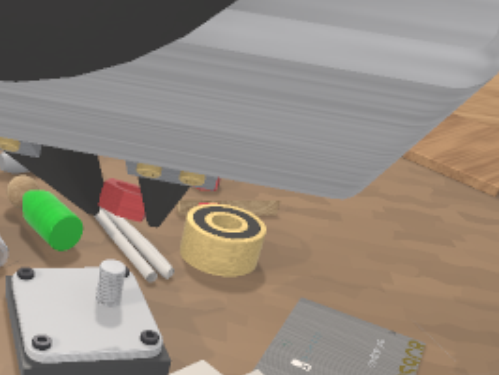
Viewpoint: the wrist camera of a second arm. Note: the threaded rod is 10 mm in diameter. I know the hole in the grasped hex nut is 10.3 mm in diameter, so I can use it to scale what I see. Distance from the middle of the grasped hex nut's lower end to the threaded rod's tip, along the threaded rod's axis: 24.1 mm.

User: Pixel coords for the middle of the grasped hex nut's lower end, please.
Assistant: (121,211)
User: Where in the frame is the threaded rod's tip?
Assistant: (113,266)
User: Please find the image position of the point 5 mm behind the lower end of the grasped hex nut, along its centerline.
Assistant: (126,197)
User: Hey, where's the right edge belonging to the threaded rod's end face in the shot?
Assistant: (125,267)
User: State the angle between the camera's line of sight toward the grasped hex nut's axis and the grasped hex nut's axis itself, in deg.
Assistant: 78
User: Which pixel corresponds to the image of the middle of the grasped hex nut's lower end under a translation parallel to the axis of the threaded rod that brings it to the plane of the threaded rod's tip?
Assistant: (113,272)
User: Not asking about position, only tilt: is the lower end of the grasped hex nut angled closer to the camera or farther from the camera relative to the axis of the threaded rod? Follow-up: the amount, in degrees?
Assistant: 14 deg closer
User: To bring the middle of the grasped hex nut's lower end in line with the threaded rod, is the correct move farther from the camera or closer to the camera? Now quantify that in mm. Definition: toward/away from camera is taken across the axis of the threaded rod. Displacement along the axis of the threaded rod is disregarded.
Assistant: 4.3 mm farther
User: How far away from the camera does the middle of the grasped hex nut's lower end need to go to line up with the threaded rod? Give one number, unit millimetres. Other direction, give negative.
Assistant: +4.3
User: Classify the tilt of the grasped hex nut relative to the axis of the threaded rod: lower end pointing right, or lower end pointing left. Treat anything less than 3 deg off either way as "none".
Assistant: Left
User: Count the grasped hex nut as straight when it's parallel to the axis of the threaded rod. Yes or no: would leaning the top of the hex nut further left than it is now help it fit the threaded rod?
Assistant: yes
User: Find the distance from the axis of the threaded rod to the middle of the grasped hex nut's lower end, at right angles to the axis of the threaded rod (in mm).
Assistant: 4.3
